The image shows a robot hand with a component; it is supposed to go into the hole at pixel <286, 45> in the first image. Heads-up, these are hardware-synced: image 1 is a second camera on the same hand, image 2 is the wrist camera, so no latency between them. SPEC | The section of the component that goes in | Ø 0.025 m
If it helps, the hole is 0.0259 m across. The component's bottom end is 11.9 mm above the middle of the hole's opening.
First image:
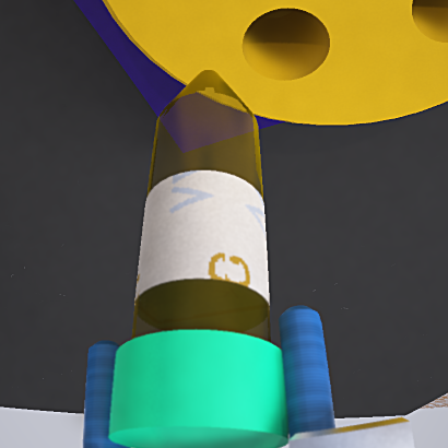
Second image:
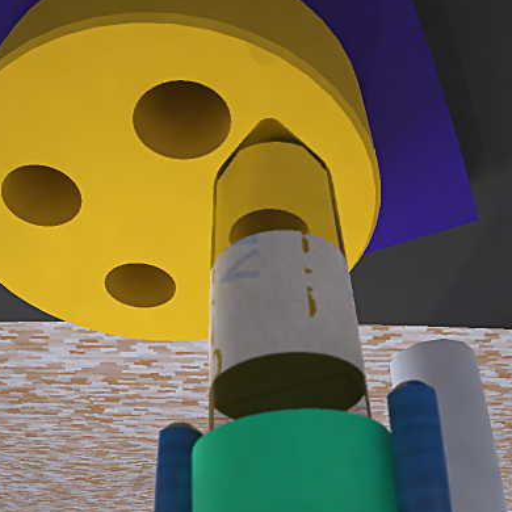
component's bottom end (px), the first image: (208, 78)
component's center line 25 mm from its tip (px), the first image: (206, 139)
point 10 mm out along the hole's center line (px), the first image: (291, 64)
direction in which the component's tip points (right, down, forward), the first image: [0.02, -0.89, 0.46]
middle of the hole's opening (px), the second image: (181, 121)
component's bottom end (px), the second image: (269, 128)
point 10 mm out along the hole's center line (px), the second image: (177, 144)
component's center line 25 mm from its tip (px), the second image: (273, 197)
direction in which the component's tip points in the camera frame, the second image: [-0.08, -0.86, 0.50]
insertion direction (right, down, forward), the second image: [-0.05, -0.87, 0.49]
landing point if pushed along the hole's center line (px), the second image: (268, 101)
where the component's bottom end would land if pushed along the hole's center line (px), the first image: (208, 56)
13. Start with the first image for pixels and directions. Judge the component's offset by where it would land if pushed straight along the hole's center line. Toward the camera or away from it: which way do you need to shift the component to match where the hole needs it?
Toward
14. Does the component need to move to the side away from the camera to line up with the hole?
No
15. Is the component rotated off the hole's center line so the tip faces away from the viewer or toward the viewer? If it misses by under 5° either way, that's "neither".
neither
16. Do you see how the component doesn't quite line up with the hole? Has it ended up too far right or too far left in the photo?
It's ended up too far left.
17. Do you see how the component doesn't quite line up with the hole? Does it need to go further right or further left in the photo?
It needs to go further right.
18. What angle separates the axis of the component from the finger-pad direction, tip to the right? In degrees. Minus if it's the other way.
3
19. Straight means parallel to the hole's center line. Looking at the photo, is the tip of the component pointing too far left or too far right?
It's pointing too far right.
